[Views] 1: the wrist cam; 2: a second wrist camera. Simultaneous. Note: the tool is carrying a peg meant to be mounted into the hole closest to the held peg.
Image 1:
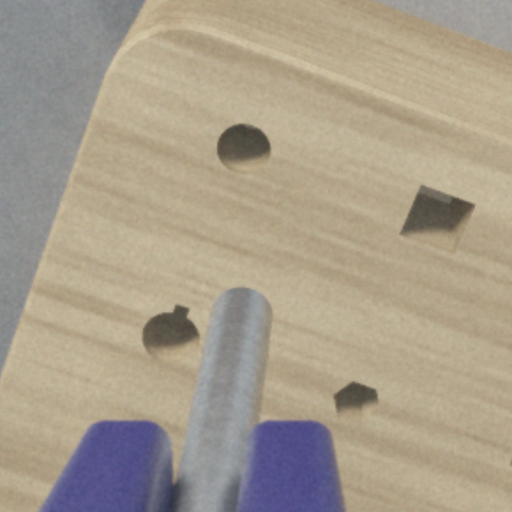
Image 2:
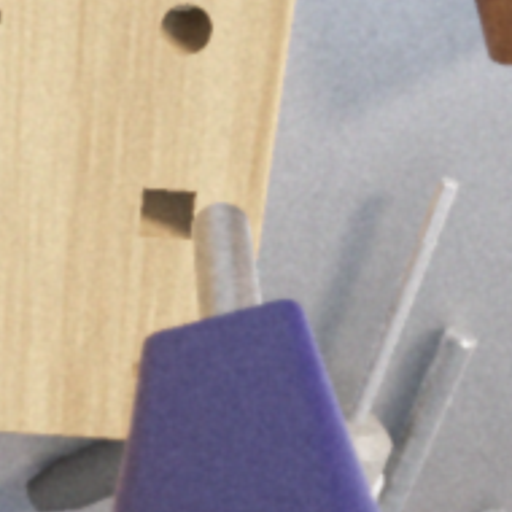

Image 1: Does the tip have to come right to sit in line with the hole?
no

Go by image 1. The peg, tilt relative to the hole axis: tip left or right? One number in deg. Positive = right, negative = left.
-1

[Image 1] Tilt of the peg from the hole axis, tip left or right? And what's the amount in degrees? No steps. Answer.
left, 1°

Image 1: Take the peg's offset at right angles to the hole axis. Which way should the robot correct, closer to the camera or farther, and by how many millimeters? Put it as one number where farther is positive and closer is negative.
+1.7 mm
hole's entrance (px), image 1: [243, 149]
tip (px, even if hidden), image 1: [242, 312]
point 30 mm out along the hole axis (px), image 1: [215, 259]
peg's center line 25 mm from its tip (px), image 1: [216, 464]
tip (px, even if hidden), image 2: [220, 225]
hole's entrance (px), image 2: [186, 29]
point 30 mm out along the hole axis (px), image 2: [196, 135]
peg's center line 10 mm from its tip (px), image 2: [226, 279]
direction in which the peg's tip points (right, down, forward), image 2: [0.00, -0.62, 0.79]
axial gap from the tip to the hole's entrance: 42.8 mm
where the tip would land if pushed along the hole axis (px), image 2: [200, 58]
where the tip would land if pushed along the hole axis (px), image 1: [277, 143]

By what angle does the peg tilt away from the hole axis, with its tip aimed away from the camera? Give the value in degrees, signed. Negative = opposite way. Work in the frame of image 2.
-1
